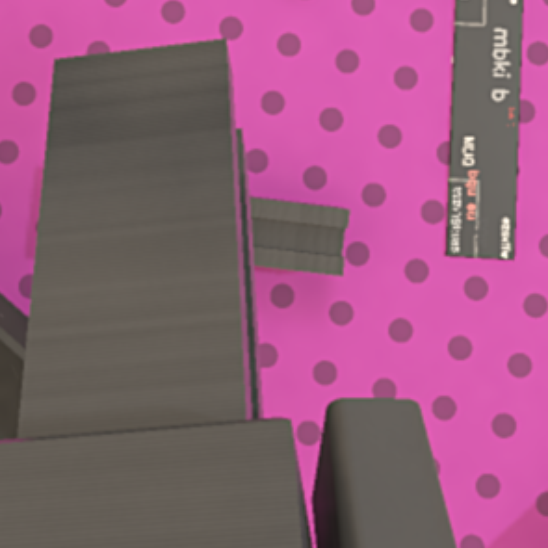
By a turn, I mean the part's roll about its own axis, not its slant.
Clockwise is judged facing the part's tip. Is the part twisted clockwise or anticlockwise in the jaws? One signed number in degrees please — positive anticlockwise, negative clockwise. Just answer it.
-9.9
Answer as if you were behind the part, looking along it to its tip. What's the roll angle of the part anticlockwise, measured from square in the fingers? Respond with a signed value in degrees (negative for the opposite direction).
9.9
